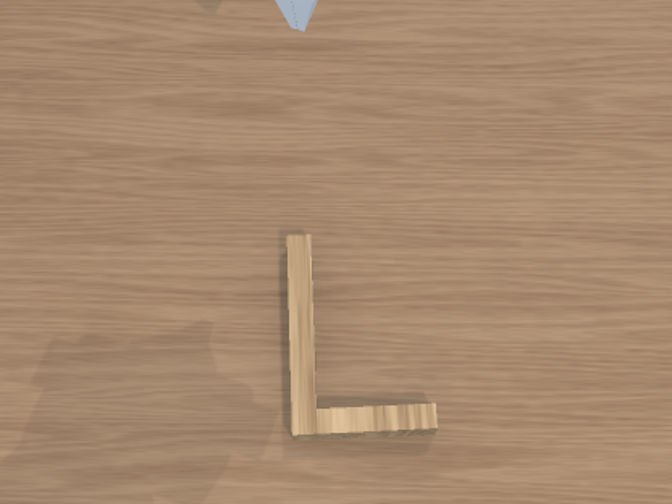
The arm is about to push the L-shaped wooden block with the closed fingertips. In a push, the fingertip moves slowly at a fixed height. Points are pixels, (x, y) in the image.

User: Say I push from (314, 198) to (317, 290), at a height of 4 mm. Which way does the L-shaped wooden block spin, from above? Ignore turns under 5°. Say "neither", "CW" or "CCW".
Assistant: neither
